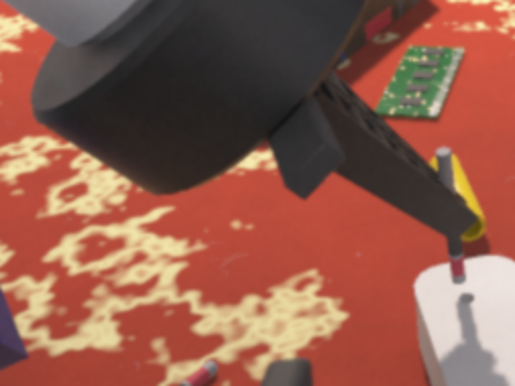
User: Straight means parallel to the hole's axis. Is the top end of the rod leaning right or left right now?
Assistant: Left

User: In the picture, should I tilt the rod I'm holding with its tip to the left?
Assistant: Yes

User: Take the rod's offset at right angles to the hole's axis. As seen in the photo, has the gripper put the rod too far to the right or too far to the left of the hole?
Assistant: It has put it too far to the left.

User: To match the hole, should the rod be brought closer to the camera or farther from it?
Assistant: Closer

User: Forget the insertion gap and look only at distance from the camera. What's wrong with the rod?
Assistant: Too far from the camera.

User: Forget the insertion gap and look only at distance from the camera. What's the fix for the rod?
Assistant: Move it toward the camera.
